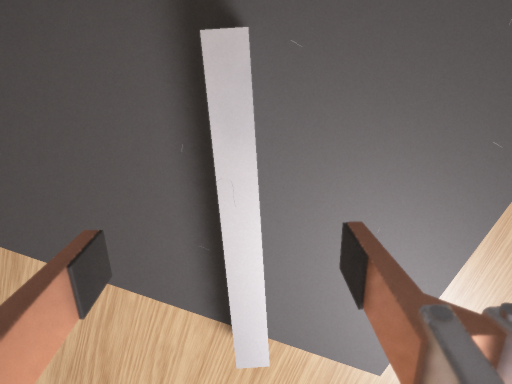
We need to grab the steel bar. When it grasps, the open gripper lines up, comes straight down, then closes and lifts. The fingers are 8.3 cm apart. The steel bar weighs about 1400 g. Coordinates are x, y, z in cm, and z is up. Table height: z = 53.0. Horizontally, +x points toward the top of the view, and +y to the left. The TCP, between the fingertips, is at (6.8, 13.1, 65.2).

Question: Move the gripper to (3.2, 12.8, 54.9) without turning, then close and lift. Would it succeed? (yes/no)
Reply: yes
